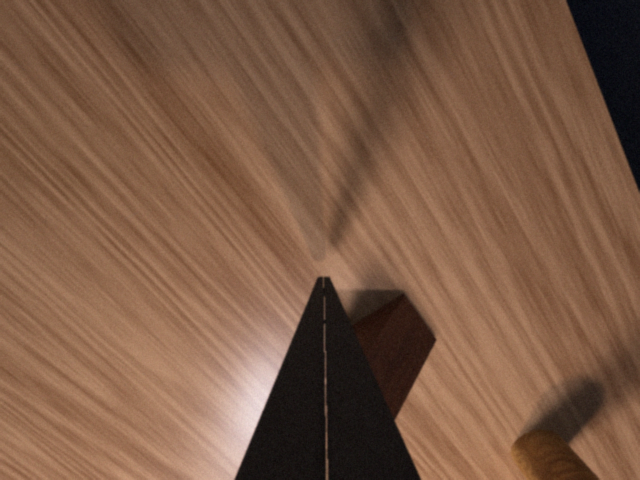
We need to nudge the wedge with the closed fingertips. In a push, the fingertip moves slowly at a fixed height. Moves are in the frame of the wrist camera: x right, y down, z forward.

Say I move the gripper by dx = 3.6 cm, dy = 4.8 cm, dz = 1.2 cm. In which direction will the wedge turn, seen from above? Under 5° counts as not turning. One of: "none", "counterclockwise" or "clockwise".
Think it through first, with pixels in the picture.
The push goes from (323, 281) to (377, 350).
In the picture, it goes mostly down.
The center of mass is at (382, 355).
The push's line passes through the center of mass.
Pushing down, through the center of mass, slides it with almost no turn.
Answer: none
